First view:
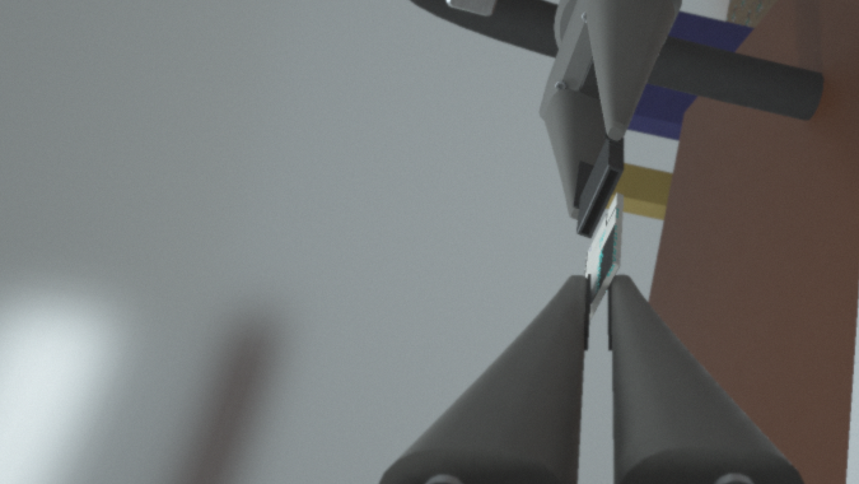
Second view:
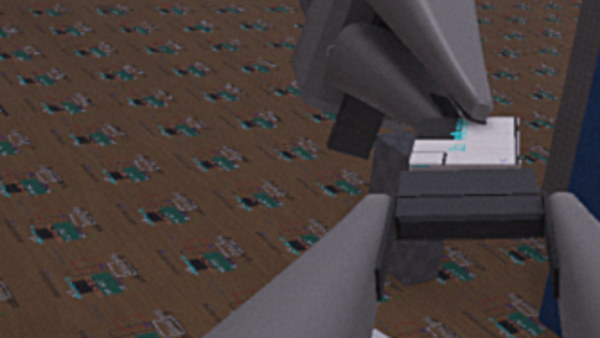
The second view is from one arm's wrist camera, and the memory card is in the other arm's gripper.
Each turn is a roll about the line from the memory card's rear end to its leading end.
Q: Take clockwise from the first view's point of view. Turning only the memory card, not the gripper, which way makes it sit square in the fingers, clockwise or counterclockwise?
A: Counterclockwise
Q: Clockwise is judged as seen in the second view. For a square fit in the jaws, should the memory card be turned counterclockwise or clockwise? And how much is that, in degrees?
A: 22° clockwise
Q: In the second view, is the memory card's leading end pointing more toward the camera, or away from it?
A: Toward
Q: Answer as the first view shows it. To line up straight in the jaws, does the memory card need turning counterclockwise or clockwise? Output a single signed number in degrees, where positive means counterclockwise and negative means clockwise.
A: 22
